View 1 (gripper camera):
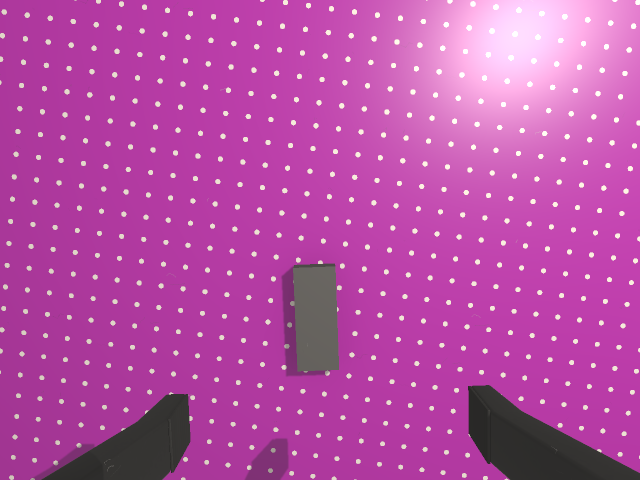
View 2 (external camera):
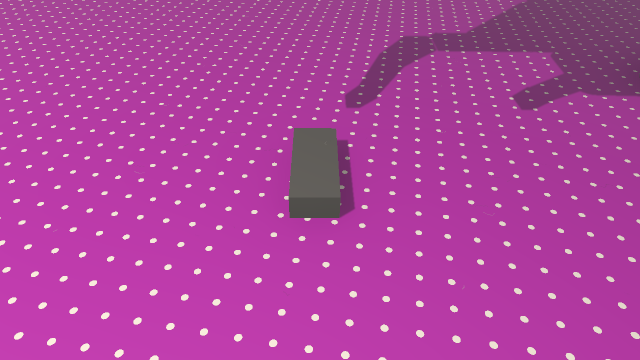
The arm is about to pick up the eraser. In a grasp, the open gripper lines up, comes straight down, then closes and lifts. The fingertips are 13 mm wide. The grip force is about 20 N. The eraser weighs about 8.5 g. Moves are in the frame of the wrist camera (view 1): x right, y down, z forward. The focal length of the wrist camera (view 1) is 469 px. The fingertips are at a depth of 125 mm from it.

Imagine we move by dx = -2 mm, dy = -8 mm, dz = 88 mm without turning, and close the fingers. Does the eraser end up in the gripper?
No

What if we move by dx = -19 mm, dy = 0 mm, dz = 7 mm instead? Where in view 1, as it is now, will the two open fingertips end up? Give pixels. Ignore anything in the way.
[130, 407] and [393, 400]
